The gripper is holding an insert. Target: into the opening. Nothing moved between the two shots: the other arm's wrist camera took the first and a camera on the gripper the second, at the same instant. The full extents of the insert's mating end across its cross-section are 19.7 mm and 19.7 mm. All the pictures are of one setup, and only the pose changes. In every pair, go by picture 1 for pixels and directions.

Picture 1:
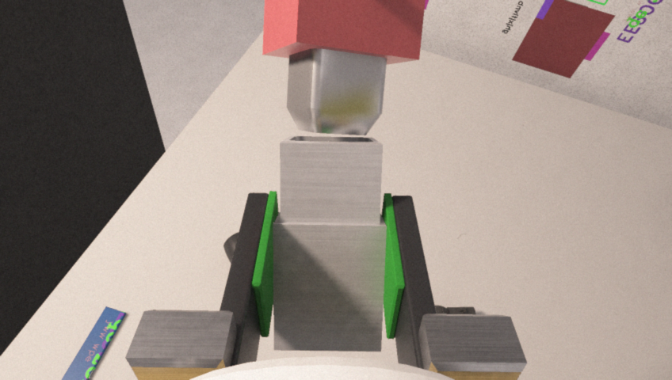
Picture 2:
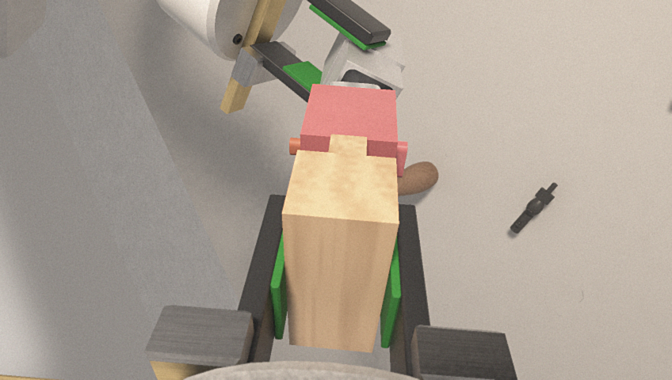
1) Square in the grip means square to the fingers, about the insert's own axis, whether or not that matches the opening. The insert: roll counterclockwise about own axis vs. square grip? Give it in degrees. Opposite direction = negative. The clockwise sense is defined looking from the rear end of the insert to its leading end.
0
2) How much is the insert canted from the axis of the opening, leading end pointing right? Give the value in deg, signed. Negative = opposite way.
-3
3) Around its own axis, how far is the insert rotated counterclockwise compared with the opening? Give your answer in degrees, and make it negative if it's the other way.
24
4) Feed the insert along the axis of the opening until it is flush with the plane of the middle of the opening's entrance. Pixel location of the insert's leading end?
(331, 139)
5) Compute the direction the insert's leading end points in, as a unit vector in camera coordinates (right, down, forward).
[-0.07, 0.98, 0.17]

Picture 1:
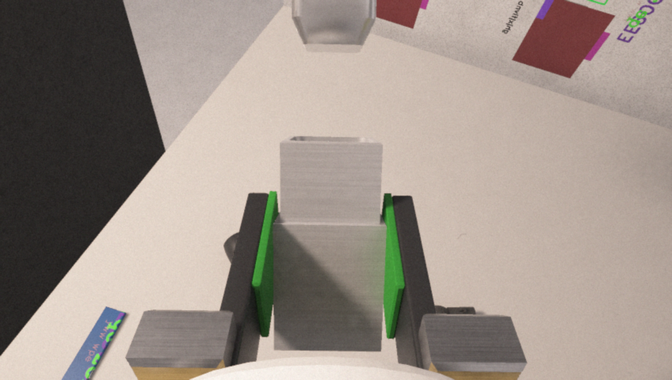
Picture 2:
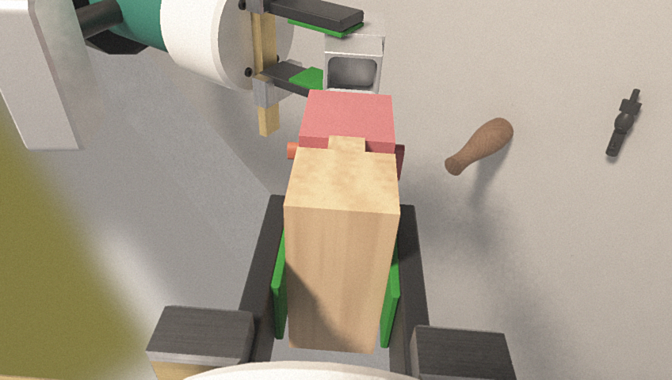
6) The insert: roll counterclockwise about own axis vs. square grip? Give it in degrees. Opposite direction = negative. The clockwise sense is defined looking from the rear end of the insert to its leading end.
0
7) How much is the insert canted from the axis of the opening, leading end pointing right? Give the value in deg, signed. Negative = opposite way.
0
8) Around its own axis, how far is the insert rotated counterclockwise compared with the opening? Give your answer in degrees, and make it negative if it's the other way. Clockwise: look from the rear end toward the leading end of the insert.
0
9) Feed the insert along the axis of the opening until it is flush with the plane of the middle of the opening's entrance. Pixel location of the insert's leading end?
(331, 138)
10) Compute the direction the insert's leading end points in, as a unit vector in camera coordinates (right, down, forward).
[-0.02, 0.98, 0.18]

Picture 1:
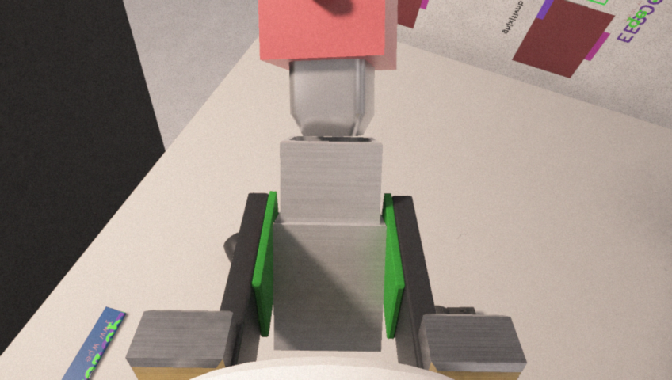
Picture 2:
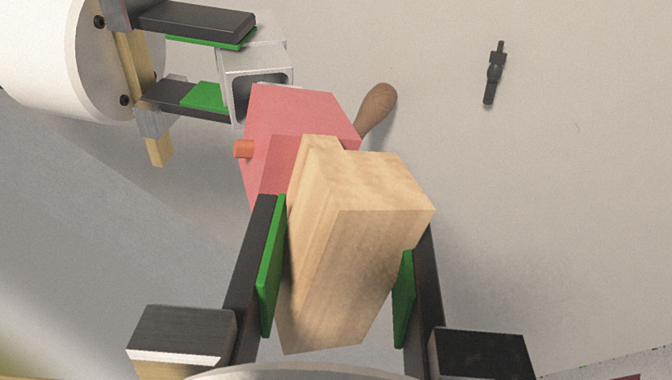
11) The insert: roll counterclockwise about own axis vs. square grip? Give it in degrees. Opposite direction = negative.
-14
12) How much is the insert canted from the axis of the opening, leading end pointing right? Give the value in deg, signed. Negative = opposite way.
1
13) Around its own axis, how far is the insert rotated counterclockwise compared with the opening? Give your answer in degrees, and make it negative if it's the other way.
-14
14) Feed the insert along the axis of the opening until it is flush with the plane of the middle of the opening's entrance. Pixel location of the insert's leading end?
(334, 138)
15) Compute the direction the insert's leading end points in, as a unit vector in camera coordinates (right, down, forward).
[0.00, 0.99, 0.15]

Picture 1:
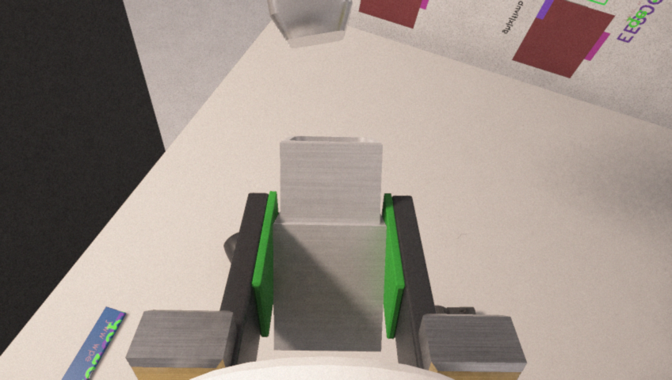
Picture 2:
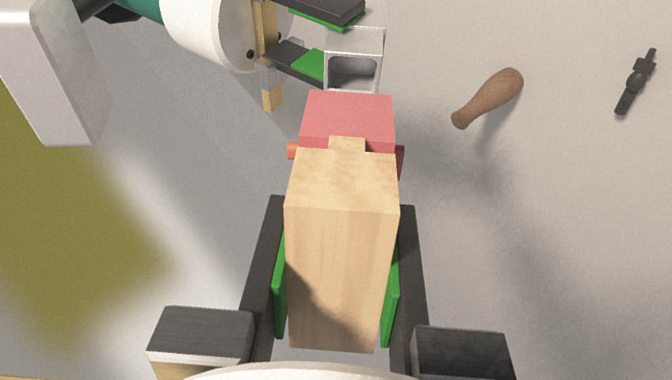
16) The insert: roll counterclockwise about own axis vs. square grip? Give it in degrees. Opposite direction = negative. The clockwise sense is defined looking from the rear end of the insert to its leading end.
0
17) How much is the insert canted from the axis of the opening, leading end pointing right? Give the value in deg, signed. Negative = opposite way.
10
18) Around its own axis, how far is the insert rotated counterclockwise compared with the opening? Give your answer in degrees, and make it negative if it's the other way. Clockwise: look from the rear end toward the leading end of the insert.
0
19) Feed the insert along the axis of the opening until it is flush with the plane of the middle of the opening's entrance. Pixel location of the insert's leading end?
(315, 138)
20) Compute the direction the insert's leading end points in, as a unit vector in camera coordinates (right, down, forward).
[0.16, 0.97, 0.16]
